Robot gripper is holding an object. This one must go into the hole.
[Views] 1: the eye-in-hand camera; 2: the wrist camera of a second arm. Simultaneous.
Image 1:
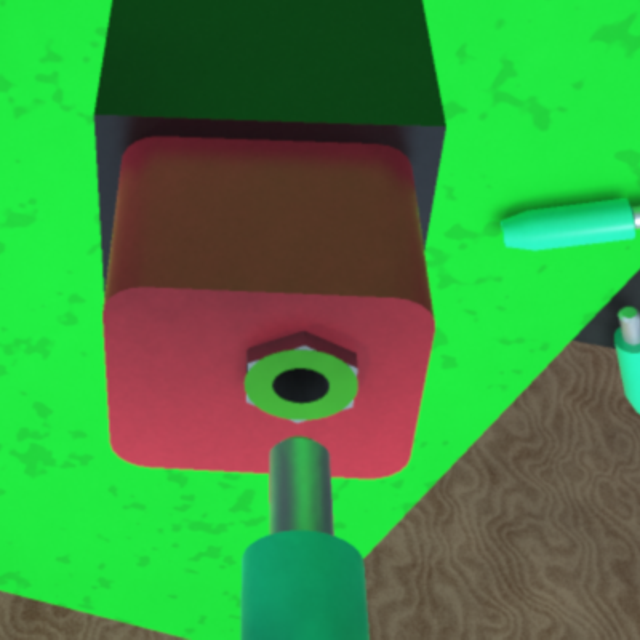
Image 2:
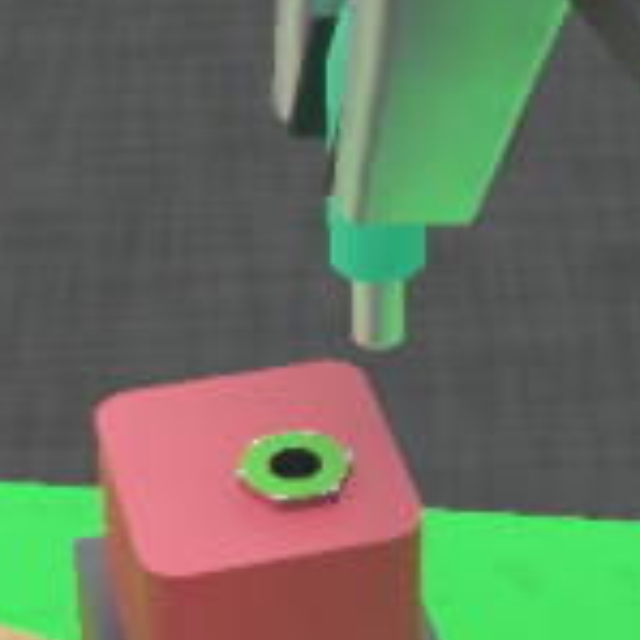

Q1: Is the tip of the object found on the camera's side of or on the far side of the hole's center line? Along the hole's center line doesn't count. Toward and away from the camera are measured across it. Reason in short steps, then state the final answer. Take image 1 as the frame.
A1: Image 1: tip at (299, 448), hole at (300, 385)
Image 2: tip at (378, 340), hole at (295, 464)
Let g be the gap along the axis, d the offset away from image 1's camera, and s the offset to the right in image 1
s ≈ -0.4 mm
In image 1 it looks 5.5 mm out along the axis: 0.8 g + 0.6 d = 5.5
In image 2 it looks 9.5 mm across the axis (right is positive): -0.96 d + 0.29 s = 9.5
Solving: g = 14.4 mm, d = -10.0 mm
So: Camera's side
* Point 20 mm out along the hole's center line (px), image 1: (307, 567)
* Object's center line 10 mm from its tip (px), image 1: (302, 552)
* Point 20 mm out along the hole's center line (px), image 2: (290, 317)
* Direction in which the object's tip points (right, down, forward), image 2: [-0.03, 0.84, 0.54]
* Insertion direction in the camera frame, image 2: [-0.03, 0.84, 0.54]
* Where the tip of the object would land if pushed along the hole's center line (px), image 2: (379, 443)
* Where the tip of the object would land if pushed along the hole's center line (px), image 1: (295, 323)
